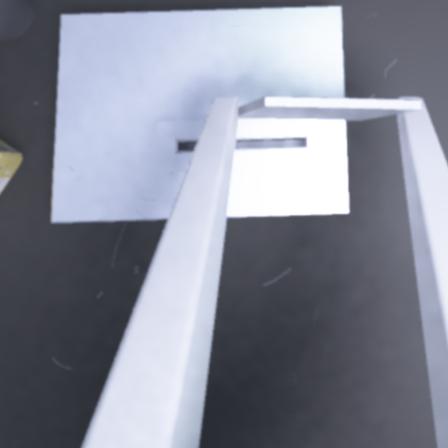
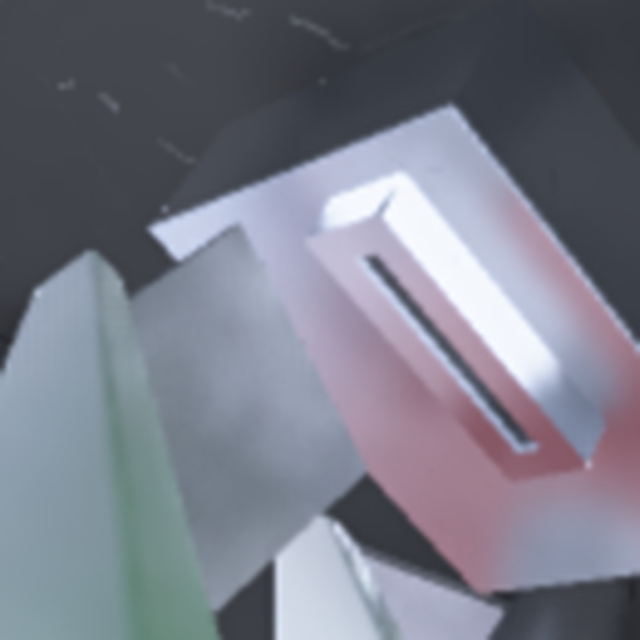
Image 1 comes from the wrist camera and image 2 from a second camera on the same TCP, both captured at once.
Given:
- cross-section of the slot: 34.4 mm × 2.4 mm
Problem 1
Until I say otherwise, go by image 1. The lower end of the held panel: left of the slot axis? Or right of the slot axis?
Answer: right
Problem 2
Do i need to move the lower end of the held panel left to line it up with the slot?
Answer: yes
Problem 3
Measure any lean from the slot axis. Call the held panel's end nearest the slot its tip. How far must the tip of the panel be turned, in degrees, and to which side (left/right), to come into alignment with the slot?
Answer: 16 degrees, right
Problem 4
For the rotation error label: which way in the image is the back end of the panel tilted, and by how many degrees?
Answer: Right, 16°
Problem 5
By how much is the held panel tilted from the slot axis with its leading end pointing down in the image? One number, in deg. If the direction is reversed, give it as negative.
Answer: 0
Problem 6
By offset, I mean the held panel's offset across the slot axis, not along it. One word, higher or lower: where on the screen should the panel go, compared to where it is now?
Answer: lower
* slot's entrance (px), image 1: x=241, y=144
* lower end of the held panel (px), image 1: x=295, y=115
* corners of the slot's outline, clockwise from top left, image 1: x=177, y=141, x=305, y=137, x=306, y=146, x=177, y=150
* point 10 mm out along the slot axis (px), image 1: x=237, y=143
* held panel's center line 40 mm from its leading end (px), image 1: x=344, y=103
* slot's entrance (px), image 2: x=450, y=357
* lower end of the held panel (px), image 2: x=300, y=349
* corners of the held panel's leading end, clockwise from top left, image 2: x=230, y=226, x=241, y=222, x=369, y=469, x=357, y=471
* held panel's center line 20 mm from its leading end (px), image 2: x=194, y=435
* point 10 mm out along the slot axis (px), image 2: x=418, y=415
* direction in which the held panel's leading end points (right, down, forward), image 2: [0.63, -0.35, 0.70]
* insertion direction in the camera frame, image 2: [0.47, -0.58, 0.66]
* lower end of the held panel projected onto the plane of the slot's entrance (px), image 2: x=342, y=283
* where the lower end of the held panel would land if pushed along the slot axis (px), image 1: x=297, y=118
